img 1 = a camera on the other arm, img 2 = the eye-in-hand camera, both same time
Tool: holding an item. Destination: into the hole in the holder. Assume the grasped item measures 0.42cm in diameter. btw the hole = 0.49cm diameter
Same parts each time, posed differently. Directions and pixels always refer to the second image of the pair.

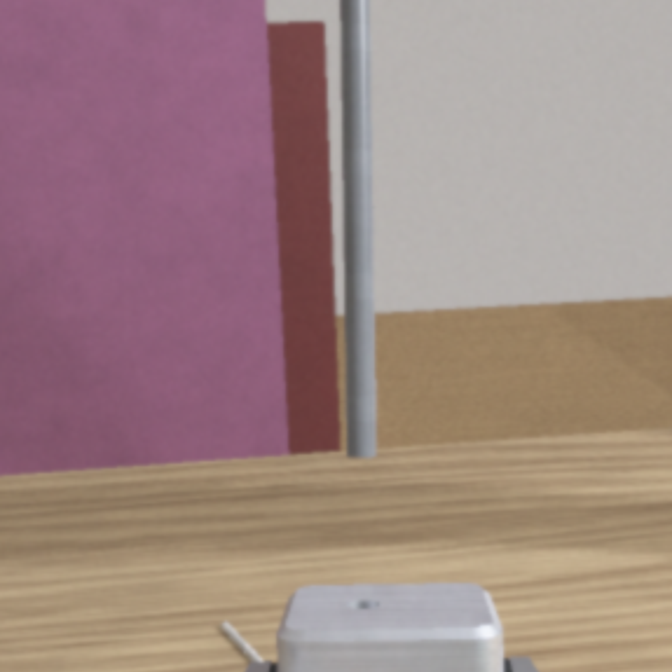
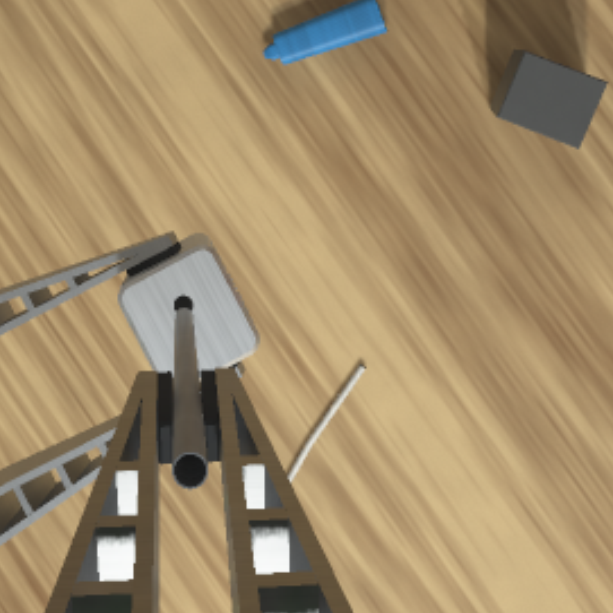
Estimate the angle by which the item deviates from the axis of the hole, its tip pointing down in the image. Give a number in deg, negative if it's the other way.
0
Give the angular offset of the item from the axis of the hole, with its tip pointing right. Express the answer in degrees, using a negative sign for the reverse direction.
0
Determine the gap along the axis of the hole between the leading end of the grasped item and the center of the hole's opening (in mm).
21 mm

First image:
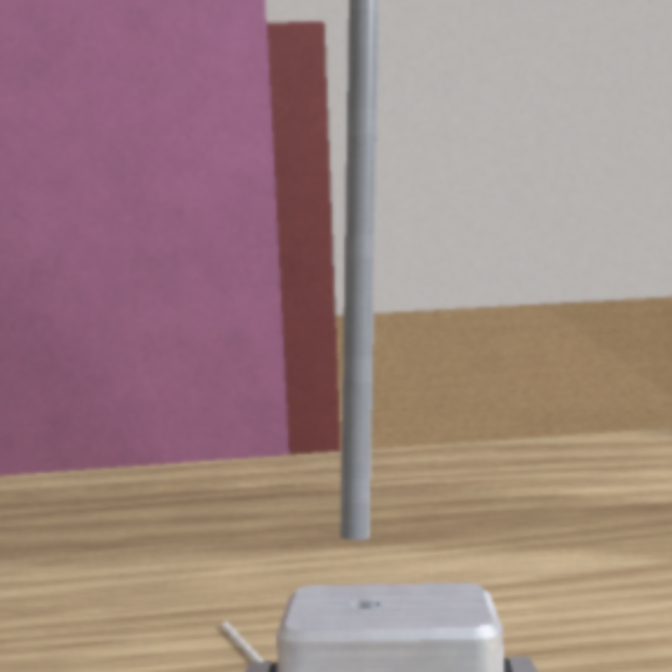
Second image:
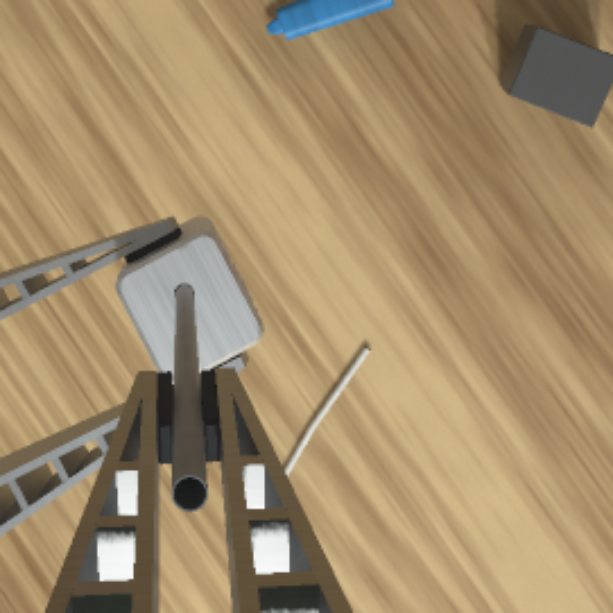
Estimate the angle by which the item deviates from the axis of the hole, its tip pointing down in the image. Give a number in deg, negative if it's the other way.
-2
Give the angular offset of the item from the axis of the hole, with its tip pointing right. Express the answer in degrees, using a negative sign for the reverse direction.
0
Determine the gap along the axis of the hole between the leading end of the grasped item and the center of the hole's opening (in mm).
10 mm

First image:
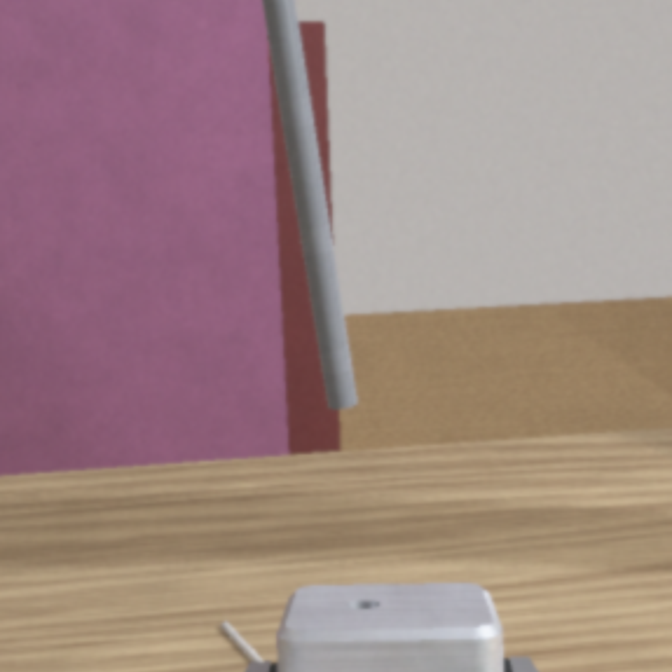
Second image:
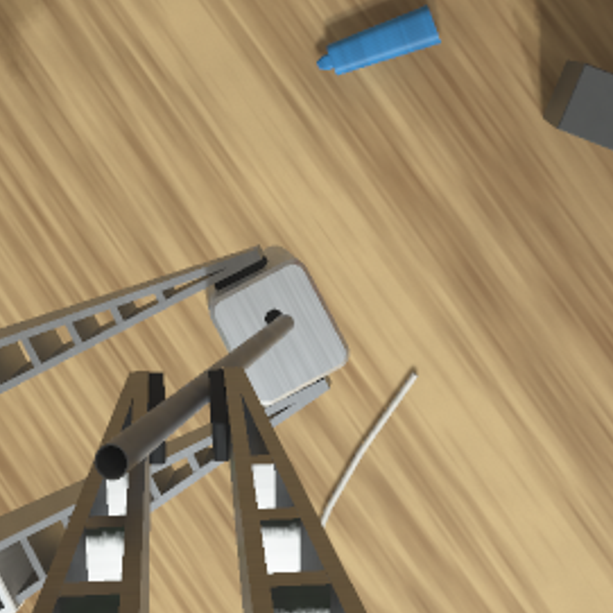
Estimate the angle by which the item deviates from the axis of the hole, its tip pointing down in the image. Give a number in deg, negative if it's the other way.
1
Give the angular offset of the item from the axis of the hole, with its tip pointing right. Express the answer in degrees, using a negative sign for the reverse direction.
15
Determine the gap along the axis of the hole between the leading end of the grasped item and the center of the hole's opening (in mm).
29 mm

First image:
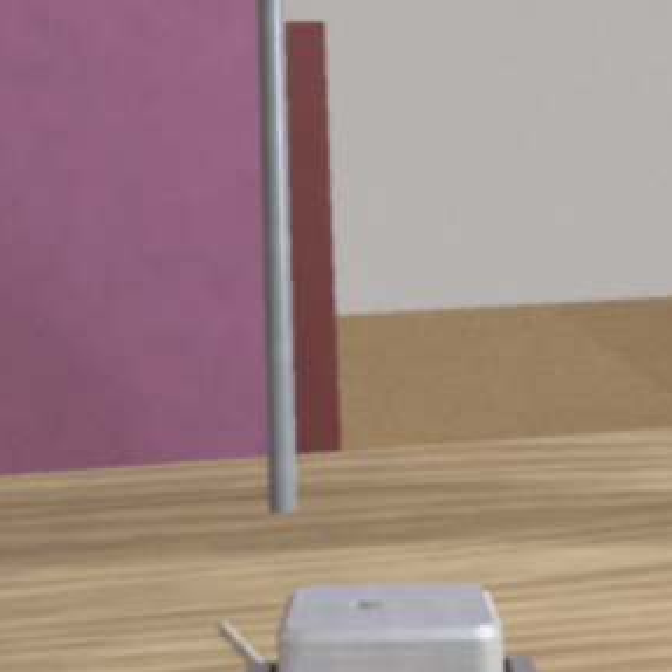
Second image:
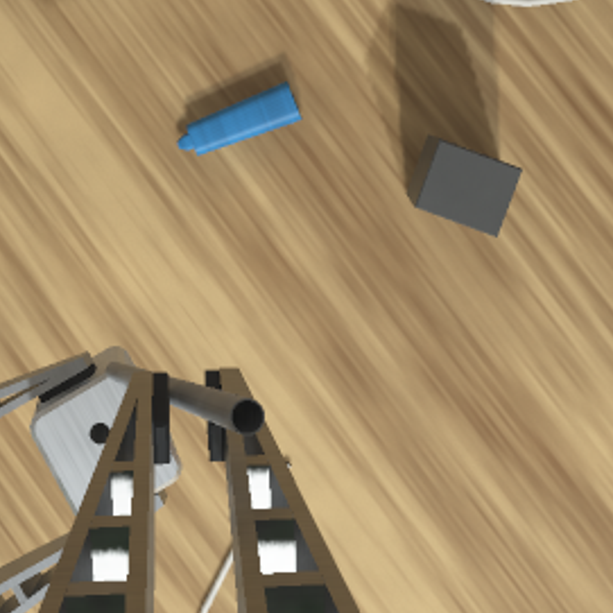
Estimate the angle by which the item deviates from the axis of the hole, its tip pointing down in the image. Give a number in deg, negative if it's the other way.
5
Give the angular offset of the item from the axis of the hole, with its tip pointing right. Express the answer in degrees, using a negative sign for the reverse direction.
-6
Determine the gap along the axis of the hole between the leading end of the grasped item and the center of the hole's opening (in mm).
12 mm

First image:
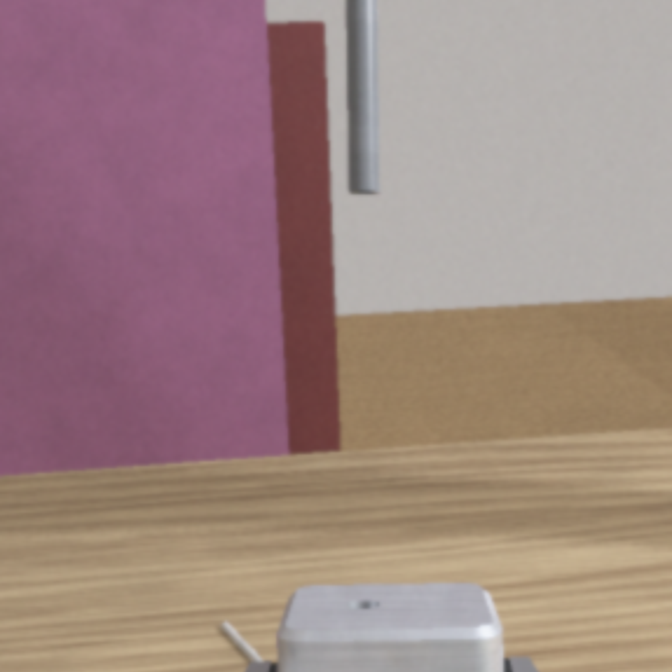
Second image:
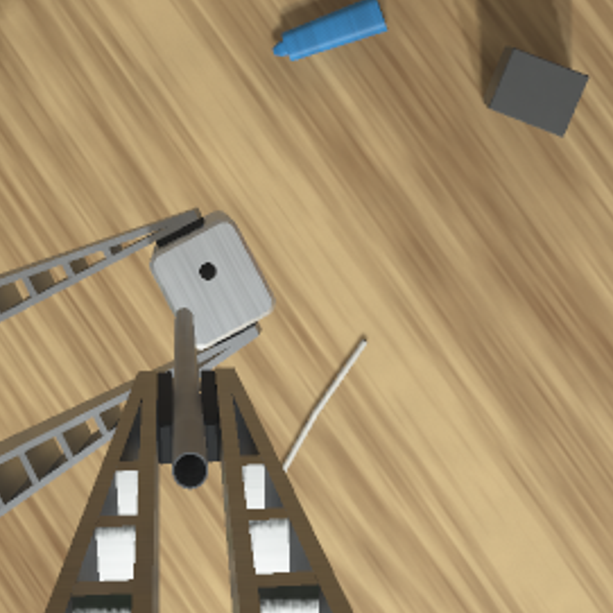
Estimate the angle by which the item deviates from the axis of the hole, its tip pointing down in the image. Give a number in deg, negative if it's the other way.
0
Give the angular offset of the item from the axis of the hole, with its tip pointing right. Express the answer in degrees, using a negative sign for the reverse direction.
0
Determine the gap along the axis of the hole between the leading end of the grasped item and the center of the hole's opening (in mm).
58 mm
